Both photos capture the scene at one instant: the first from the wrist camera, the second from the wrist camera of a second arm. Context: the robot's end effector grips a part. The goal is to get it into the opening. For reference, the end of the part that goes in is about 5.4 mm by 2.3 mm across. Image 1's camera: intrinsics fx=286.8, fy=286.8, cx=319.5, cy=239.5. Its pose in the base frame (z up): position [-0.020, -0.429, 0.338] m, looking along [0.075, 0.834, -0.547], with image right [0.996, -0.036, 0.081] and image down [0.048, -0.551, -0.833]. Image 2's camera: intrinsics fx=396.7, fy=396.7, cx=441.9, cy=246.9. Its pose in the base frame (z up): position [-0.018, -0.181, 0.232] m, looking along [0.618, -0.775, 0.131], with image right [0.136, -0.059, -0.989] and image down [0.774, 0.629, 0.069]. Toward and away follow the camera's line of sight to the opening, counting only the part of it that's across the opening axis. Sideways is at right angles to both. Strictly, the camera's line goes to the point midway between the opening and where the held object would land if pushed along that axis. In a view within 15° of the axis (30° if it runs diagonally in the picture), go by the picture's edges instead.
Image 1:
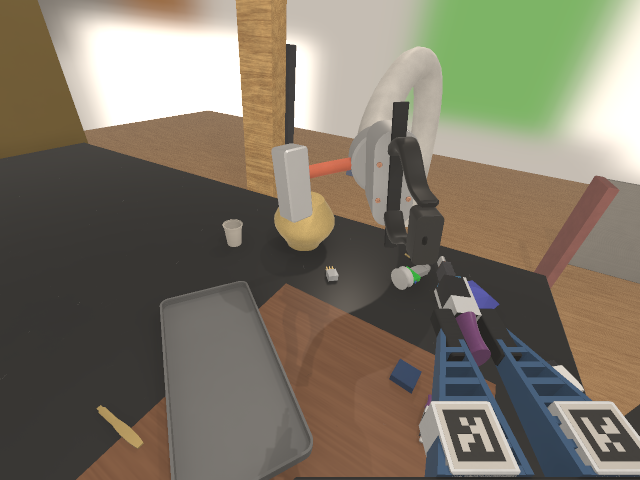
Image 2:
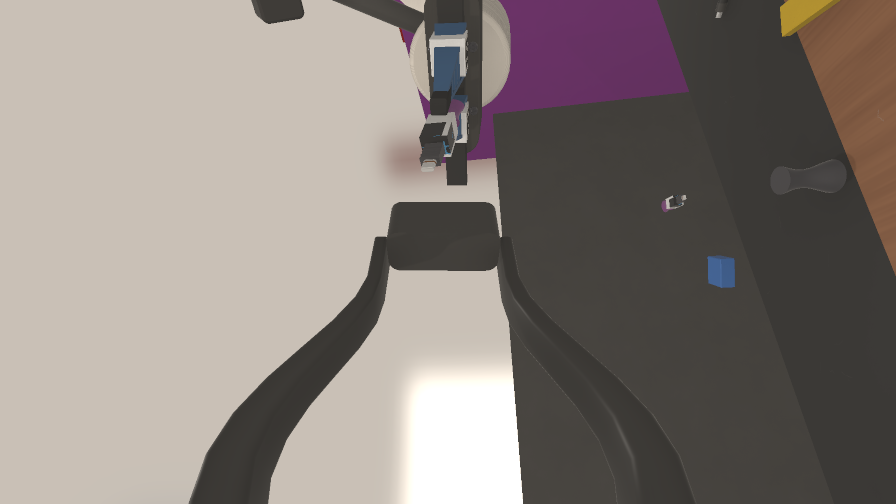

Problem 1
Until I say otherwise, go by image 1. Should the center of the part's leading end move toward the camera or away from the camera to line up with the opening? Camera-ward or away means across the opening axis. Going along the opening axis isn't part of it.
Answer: away

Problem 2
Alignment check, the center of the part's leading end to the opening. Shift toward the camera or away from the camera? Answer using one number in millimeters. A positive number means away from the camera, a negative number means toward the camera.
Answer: 5

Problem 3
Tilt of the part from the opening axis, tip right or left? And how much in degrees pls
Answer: right, 8°

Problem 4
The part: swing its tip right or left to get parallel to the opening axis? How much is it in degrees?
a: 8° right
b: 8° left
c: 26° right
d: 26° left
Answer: b

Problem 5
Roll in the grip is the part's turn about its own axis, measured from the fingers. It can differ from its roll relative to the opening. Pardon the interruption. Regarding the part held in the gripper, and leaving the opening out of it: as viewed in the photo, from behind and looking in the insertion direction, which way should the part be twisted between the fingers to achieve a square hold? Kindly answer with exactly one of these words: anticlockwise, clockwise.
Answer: anticlockwise

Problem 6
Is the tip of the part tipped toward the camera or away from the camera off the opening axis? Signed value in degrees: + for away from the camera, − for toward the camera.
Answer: -6

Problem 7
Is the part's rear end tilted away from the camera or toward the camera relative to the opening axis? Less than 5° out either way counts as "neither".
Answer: away

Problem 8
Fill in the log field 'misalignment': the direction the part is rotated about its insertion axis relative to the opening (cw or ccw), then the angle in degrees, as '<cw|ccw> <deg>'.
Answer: cw 10

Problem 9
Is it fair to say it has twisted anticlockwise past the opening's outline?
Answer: No
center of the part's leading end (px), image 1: (440, 259)
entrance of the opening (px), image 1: (424, 241)
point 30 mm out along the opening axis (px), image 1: (442, 271)
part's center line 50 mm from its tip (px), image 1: (474, 354)
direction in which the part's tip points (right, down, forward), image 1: [0.07, -0.65, 0.76]
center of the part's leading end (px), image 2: (427, 169)
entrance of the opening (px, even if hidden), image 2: (442, 216)
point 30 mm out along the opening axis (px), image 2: (442, 169)
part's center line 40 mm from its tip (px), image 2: (445, 119)
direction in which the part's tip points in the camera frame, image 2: [-0.17, 0.70, -0.69]
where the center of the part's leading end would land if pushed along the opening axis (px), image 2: (424, 213)
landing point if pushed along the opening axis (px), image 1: (424, 232)
